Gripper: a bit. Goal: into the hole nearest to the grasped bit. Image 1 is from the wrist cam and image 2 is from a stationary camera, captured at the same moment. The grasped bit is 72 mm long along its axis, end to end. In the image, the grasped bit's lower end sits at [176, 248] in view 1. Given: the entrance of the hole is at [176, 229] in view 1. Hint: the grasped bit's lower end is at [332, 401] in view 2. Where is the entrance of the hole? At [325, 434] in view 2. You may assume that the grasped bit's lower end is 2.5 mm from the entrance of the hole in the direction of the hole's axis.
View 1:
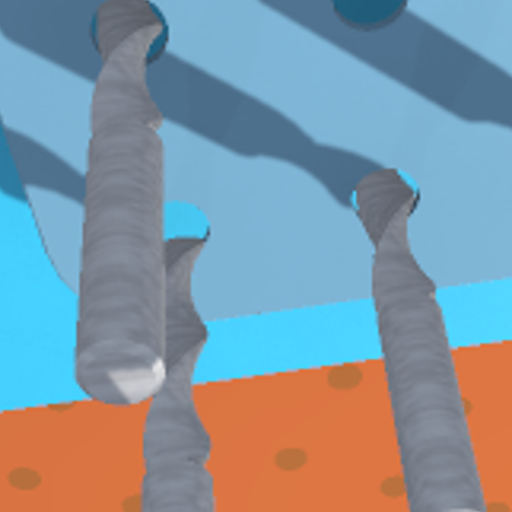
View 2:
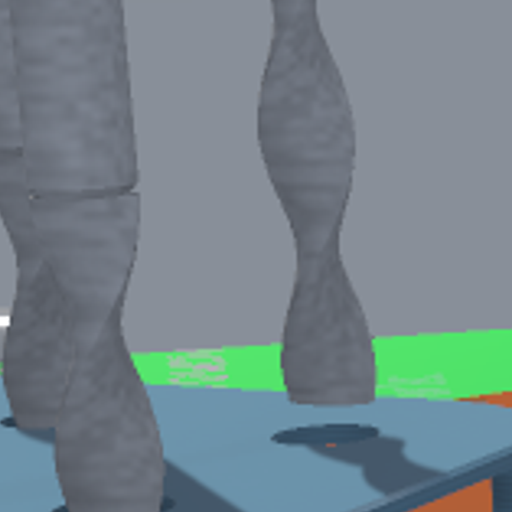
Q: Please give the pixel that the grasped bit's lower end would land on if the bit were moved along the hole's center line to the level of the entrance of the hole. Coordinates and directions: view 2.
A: [334, 432]

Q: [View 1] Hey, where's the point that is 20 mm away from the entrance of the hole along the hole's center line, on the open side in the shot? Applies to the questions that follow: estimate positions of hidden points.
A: [177, 337]

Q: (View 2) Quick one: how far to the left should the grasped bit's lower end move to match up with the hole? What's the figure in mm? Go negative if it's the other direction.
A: +0.7

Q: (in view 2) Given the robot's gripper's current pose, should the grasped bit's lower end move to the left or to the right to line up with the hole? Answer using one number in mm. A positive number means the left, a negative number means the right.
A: +0.7

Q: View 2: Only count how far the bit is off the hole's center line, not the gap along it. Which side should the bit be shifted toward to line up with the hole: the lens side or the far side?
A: the lens side

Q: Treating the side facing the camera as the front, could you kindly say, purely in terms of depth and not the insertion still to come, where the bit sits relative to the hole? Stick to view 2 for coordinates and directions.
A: Behind it

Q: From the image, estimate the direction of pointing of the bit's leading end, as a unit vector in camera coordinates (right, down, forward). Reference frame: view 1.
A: [-0.05, -0.75, 0.66]

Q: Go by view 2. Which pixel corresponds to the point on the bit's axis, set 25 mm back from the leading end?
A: [301, 77]

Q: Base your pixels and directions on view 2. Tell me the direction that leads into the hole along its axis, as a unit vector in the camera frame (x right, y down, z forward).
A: [0.03, 0.97, 0.23]

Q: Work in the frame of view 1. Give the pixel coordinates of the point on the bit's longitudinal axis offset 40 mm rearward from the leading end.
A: [177, 483]

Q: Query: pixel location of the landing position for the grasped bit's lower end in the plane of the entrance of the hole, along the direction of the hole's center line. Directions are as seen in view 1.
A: [176, 236]

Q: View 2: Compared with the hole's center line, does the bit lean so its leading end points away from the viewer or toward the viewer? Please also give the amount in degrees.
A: away, 1.7°

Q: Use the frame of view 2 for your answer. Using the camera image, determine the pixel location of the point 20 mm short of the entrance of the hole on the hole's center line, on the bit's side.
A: [306, 177]

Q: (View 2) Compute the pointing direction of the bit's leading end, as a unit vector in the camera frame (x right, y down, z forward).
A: [0.04, 0.96, 0.27]

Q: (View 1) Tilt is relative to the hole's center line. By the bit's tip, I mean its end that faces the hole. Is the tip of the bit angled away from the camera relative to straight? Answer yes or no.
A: yes

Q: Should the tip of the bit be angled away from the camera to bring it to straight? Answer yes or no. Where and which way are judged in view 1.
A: no
